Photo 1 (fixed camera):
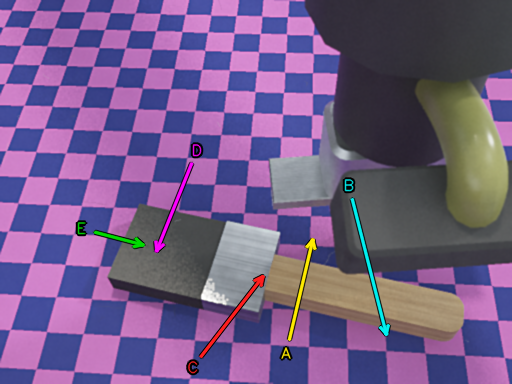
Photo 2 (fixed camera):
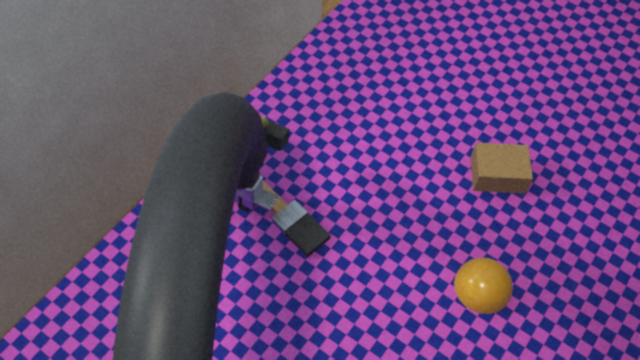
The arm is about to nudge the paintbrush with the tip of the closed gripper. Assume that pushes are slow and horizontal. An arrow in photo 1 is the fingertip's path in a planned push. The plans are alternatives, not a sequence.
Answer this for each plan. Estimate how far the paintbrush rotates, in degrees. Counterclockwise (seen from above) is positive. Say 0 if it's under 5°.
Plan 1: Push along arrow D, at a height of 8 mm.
17
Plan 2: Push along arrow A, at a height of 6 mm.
31
